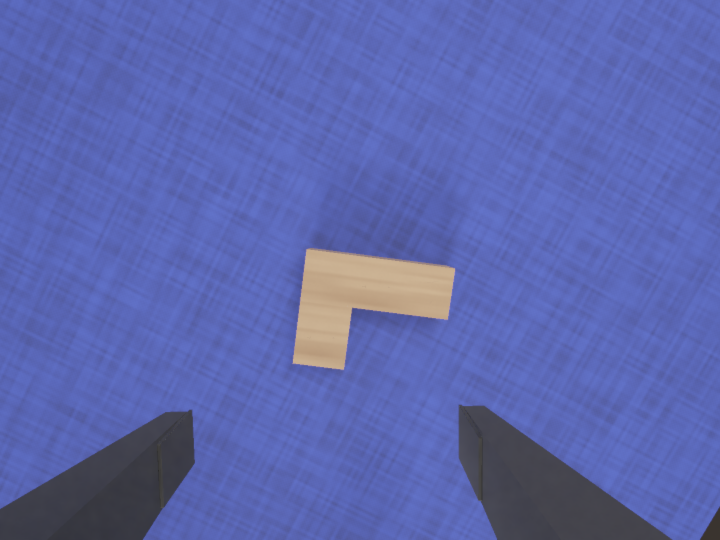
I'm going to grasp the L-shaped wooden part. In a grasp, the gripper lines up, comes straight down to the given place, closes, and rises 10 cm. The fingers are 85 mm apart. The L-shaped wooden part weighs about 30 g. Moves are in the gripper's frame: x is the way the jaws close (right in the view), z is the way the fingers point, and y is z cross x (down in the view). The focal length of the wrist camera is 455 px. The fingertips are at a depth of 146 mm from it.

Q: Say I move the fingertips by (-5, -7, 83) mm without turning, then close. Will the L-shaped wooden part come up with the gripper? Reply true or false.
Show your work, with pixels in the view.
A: Open fingertips: (242, 349) and (411, 346)
Their height above the table: 8 mm
Way in: clear.
The fingers overlap it by 13 mm from their tips.
Width at the pads: 25 mm
Once gripped, the pads press on it head-on.
Weight: about 30 g
Center of mass: (360, 297), 33 mm horizontally from the middle of where it's gripped
The pads can hold that.
Answer: true

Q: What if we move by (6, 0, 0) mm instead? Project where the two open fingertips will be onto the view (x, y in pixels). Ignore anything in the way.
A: (211, 436) and (475, 430)

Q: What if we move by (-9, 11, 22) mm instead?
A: (191, 439) and (420, 434)
